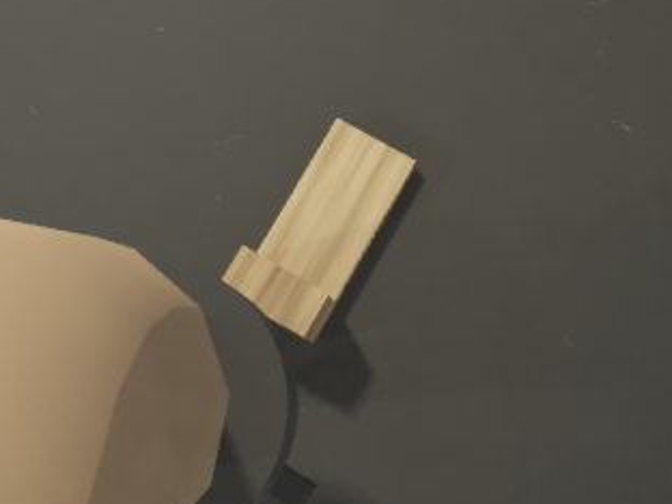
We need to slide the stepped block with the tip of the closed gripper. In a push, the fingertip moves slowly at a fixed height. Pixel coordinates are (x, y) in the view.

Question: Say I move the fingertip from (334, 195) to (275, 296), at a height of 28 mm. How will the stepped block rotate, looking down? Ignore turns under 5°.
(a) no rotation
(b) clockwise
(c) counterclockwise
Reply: a

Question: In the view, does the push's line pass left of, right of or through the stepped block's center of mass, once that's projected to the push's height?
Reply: Through it

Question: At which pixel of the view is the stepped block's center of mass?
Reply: (306, 255)

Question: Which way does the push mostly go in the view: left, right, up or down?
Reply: down
